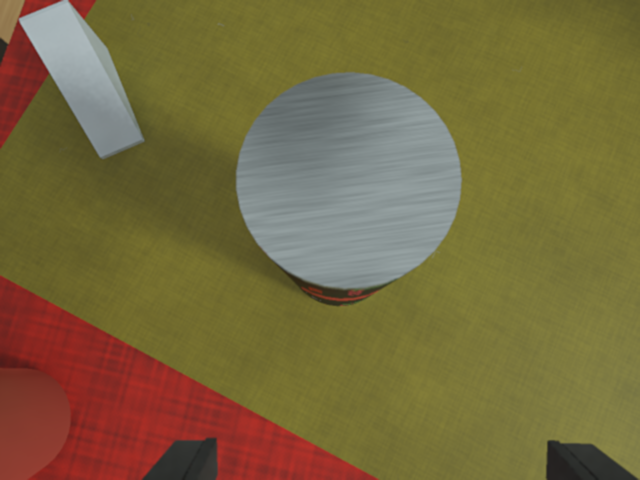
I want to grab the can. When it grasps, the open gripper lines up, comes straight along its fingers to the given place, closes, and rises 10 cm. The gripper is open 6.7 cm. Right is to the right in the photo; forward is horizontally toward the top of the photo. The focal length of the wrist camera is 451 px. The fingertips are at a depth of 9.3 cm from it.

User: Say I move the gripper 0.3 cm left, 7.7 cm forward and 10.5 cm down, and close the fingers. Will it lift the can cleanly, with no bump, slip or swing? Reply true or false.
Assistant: true

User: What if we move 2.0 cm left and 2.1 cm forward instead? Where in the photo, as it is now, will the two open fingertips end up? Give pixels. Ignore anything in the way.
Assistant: (130, 349) and (441, 350)

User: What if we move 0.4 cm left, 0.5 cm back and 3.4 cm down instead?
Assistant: (234, 437) and (475, 439)

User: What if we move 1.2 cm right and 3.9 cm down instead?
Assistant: (293, 416) and (526, 418)
